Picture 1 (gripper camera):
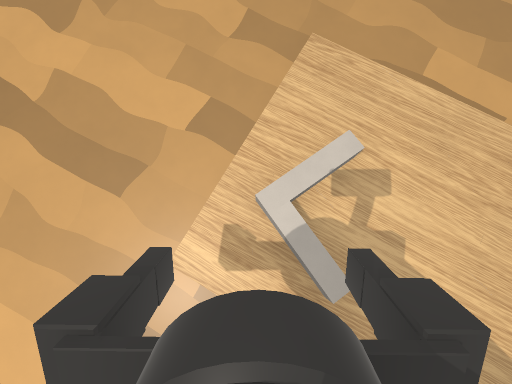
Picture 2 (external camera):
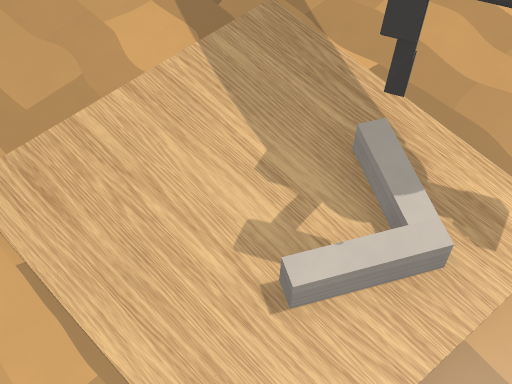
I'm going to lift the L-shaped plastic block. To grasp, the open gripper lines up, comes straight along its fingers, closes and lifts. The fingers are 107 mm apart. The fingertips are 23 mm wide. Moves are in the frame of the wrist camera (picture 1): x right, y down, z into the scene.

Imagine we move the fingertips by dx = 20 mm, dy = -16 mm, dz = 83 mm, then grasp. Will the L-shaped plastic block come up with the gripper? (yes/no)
yes
